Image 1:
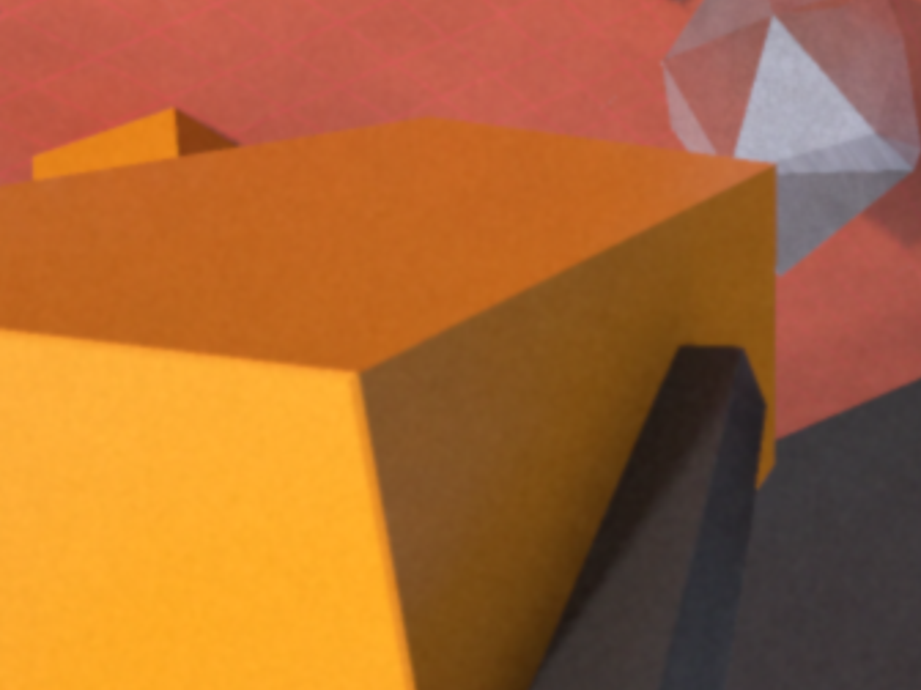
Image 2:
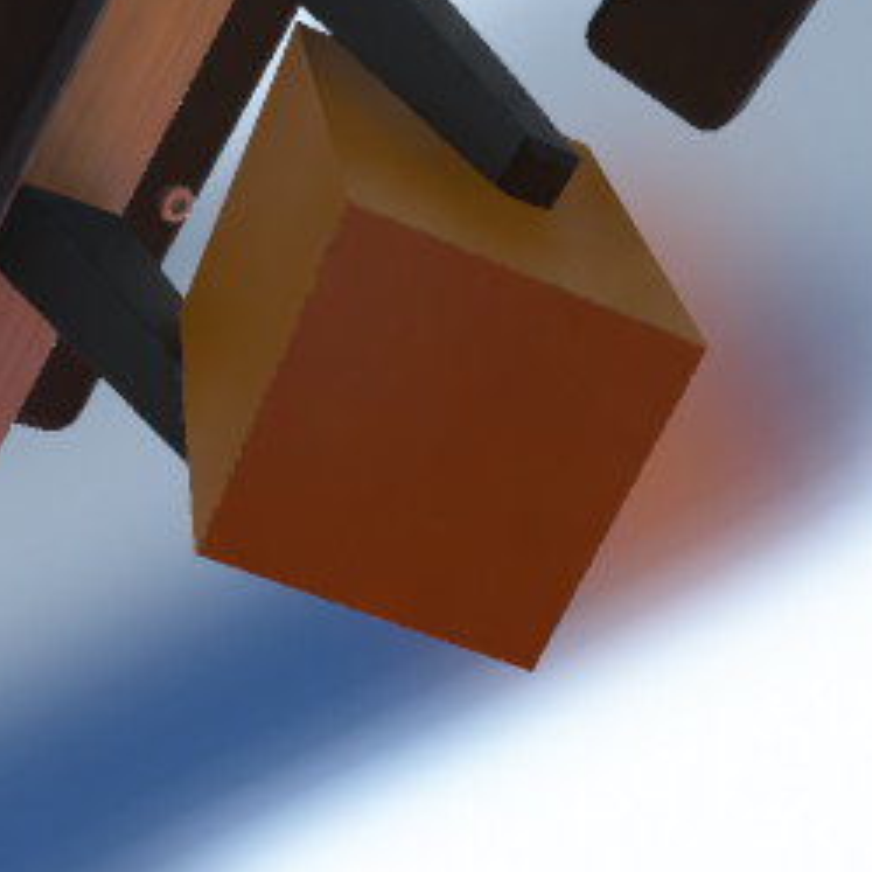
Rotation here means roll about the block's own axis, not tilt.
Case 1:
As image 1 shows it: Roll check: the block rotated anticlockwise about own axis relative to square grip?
No

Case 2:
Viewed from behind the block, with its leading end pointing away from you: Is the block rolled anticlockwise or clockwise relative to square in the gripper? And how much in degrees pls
7° clockwise

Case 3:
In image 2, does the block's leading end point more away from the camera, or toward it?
Toward

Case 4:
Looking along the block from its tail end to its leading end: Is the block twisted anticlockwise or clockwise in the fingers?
Clockwise

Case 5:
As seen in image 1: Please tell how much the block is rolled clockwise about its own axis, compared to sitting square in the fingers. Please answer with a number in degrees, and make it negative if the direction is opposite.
7
